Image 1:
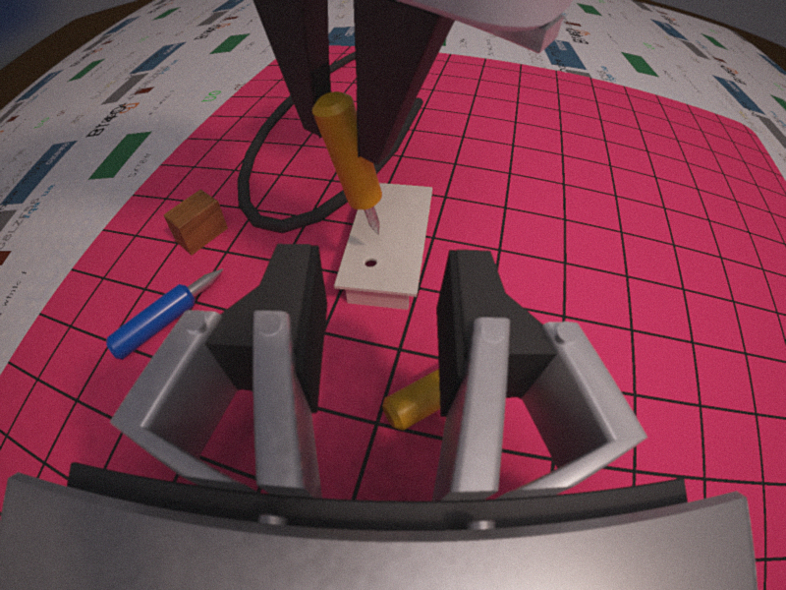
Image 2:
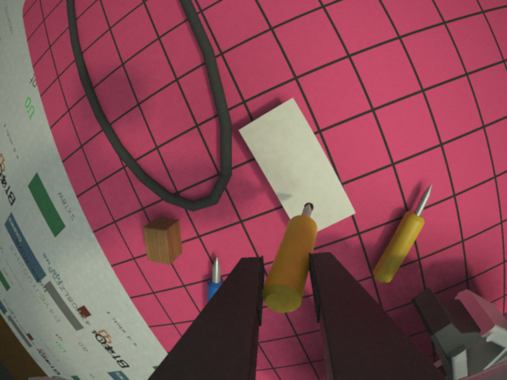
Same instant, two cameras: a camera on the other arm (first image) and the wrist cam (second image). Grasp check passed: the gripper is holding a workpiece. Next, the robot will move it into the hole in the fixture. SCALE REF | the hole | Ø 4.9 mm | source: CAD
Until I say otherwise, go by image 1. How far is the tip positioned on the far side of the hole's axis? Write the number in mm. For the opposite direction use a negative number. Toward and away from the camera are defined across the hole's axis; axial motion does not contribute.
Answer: 3
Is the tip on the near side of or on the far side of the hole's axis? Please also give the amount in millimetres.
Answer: 3 mm to the far side
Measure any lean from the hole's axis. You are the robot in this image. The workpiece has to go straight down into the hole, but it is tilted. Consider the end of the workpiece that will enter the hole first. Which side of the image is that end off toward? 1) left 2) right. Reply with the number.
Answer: 2
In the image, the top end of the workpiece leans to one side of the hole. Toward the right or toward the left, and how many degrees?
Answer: Toward the left, 10.8°
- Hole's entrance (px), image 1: [370, 262]
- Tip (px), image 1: [378, 234]
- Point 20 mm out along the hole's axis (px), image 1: [367, 224]
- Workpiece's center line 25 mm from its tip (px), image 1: [361, 187]
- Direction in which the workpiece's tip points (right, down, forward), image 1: [0.19, 0.53, 0.83]
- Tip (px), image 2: [309, 204]
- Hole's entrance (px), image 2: [308, 207]
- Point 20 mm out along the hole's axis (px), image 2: [306, 221]
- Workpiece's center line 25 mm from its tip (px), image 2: [300, 234]
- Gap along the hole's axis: 12 mm
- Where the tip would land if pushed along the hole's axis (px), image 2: [309, 197]
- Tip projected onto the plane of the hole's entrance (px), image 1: [379, 255]
